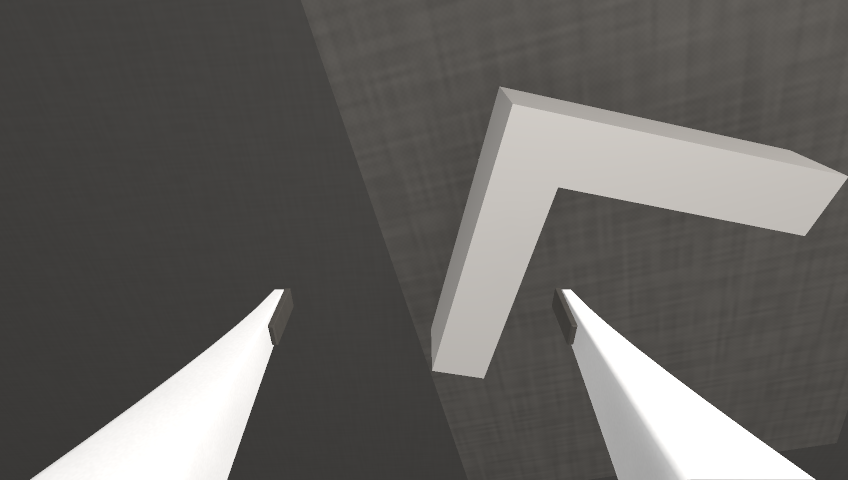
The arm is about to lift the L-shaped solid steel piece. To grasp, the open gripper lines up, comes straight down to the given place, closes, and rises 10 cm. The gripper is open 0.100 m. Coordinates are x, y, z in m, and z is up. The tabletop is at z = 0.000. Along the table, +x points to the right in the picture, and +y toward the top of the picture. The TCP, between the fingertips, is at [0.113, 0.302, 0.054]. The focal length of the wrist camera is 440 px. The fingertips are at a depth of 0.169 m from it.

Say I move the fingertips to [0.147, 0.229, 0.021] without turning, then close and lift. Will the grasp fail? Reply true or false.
true

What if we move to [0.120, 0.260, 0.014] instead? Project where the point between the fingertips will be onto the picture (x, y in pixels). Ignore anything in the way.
[436, 314]

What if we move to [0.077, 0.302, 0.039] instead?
[336, 275]
